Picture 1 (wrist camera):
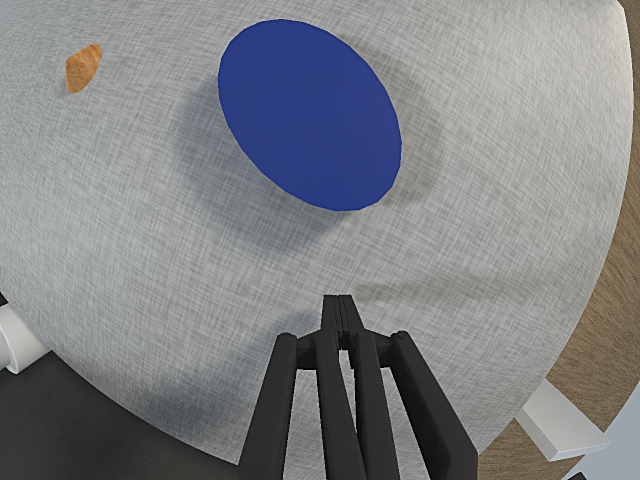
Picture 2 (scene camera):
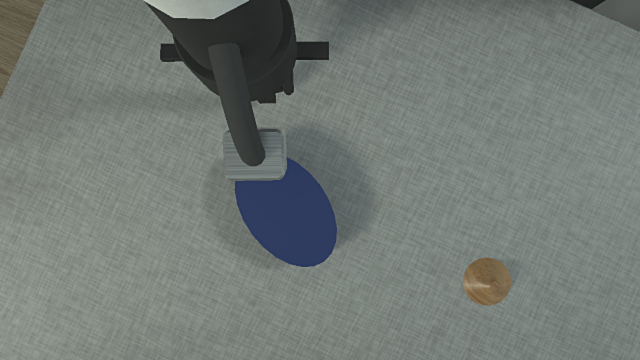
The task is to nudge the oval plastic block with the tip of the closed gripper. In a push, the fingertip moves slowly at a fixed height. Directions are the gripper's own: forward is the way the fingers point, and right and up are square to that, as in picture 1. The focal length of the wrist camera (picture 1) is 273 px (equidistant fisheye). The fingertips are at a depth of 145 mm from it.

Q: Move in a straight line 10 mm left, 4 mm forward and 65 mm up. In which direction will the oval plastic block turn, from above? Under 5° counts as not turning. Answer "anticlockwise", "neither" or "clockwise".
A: neither

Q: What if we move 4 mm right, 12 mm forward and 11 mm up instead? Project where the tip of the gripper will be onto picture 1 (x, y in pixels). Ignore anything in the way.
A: (342, 276)
